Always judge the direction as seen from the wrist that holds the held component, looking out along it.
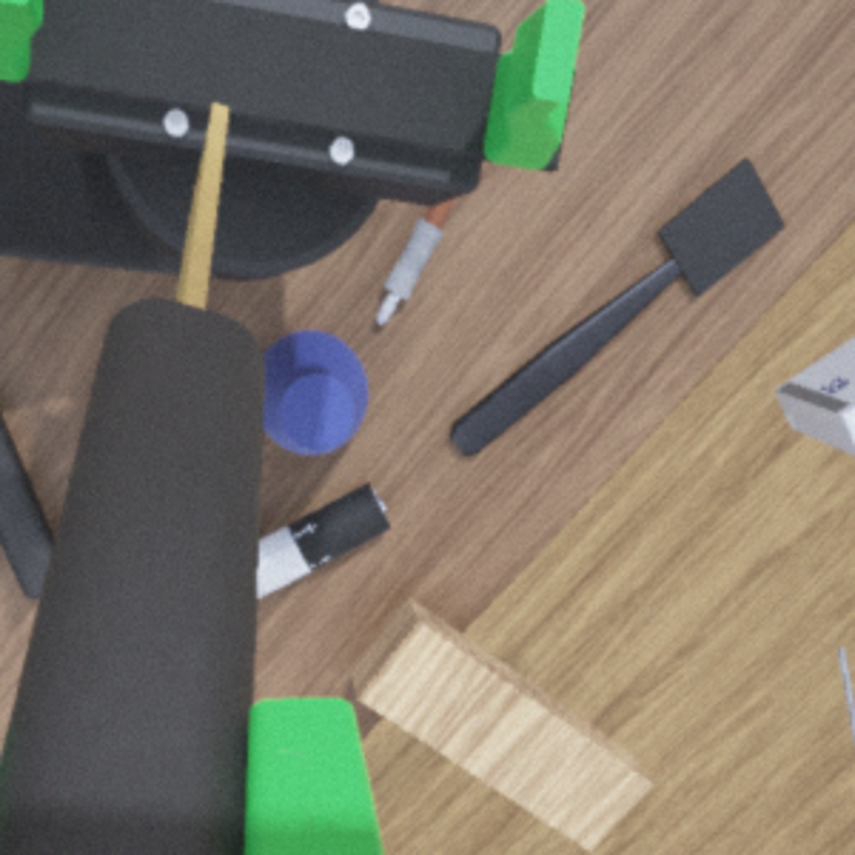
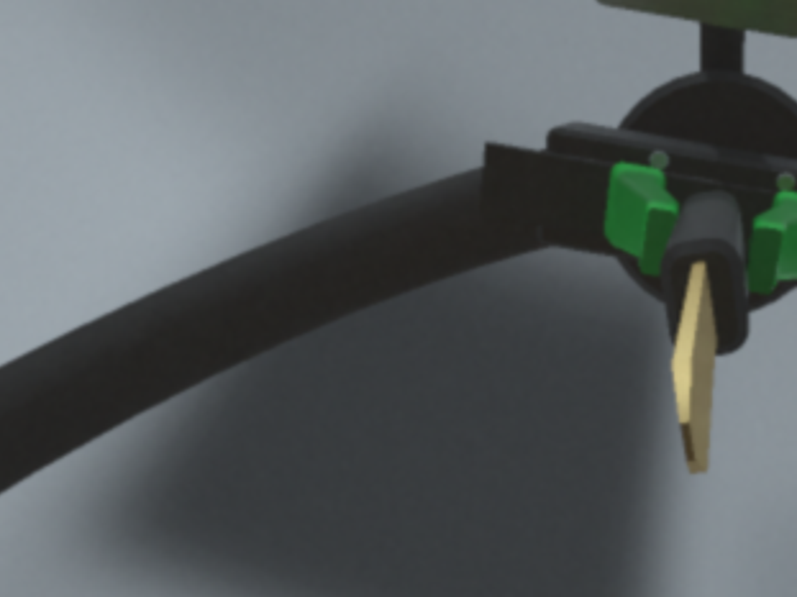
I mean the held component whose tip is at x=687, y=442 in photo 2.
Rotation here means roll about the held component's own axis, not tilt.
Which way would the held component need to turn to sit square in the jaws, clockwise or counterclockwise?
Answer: Counterclockwise
